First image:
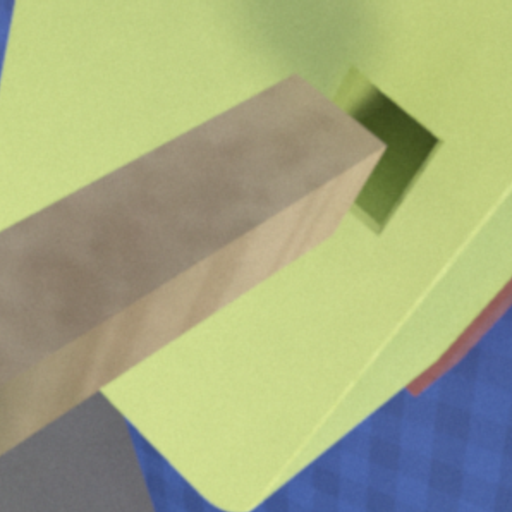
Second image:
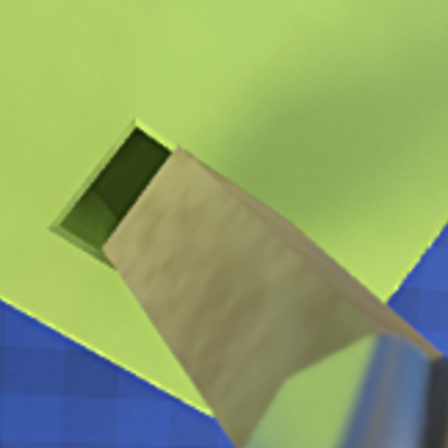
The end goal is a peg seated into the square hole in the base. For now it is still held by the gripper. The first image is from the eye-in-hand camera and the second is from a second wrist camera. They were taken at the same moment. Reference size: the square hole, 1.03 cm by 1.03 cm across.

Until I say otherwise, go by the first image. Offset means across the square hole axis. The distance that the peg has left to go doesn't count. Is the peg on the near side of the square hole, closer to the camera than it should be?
Yes

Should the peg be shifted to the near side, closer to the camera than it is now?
No

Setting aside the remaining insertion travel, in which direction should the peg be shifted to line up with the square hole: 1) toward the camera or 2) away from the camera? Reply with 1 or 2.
2

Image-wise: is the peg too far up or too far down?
Too far up

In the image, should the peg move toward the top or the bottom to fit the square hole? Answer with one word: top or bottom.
bottom
